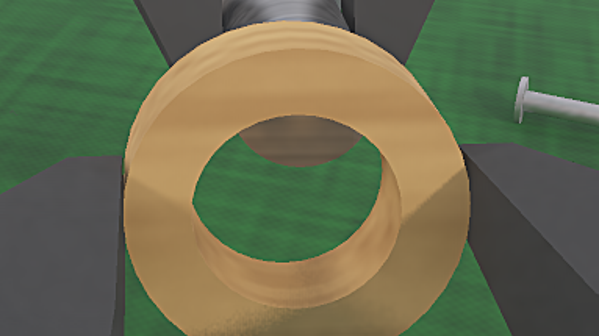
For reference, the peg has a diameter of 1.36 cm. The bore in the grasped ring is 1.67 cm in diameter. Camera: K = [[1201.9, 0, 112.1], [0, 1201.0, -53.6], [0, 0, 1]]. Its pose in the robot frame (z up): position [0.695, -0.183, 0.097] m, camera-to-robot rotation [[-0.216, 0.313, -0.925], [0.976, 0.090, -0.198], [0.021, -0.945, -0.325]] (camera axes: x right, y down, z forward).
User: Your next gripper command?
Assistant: Swing the grasped ring's tail end 3° farther from the camera, pivoting on its leading end. Shift the grasped ring 3.3 mm right. Then push it straight on.
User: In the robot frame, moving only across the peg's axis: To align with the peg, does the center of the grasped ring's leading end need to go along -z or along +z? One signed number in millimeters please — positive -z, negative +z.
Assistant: -1.9
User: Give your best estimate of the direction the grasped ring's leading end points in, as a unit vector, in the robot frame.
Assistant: [-0.98, -0.20, -0.10]
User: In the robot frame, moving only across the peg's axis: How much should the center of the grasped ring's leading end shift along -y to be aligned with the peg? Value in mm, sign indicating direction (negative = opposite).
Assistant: -2.8
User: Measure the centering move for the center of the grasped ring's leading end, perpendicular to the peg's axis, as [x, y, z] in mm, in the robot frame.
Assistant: [-0.6, 2.8, 1.9]
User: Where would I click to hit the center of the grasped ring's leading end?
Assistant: (284, 173)
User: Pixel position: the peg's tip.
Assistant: (302, 101)
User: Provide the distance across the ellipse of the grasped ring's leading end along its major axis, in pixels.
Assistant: 322 px
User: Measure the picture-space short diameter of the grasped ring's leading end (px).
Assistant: 296 px
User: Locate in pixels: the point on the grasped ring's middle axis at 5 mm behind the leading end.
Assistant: (291, 198)
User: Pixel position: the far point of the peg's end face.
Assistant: (320, 164)
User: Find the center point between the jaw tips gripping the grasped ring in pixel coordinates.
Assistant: (287, 181)
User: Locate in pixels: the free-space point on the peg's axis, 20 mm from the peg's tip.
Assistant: (336, 207)
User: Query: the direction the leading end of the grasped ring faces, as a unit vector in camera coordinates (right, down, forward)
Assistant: [0.02, -0.23, 0.97]
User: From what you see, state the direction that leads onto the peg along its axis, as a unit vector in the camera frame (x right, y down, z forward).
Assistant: [0.02, -0.29, 0.96]
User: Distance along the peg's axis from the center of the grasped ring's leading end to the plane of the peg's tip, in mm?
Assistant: 10.9 mm
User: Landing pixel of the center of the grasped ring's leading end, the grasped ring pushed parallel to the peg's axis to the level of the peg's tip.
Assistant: (270, 119)
